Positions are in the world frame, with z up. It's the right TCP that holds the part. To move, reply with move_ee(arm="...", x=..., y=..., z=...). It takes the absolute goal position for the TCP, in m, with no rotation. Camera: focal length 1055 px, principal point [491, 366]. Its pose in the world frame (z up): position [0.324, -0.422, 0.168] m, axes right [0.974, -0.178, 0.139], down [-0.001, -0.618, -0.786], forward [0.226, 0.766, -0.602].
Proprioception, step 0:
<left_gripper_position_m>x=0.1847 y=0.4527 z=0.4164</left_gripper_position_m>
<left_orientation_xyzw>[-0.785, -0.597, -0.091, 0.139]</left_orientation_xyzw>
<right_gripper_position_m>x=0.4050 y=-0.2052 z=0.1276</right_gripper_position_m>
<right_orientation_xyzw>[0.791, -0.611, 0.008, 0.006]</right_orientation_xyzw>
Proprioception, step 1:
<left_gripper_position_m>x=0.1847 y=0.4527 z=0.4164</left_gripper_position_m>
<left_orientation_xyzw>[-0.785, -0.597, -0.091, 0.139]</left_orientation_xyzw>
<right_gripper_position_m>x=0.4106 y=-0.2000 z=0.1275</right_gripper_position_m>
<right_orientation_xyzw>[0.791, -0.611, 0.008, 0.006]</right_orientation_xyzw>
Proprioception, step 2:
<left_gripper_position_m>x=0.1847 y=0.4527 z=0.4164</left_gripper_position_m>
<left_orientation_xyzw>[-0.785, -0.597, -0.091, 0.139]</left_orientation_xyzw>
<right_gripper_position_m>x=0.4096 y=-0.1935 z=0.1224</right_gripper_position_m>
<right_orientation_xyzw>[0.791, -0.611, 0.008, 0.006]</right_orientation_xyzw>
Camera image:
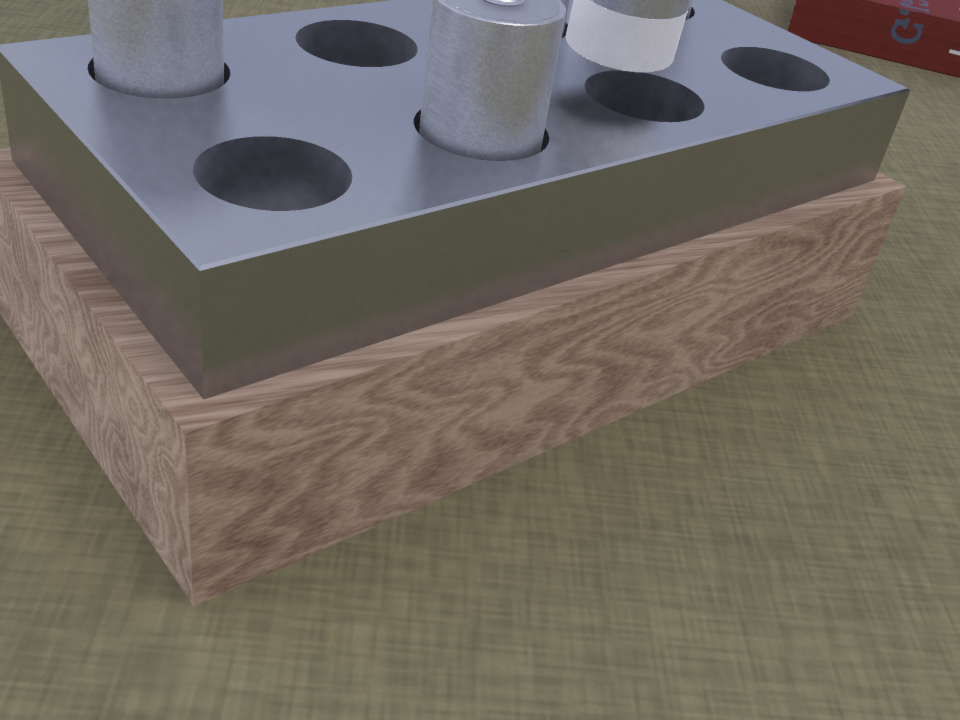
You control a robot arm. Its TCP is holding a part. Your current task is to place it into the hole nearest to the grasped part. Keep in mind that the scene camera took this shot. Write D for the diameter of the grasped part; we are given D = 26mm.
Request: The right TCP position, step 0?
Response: x=0.4050 y=-0.2052 z=0.1276

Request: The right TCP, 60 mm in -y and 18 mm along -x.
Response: move_ee(arm="right", x=0.3916, y=-0.2535, z=0.1224)
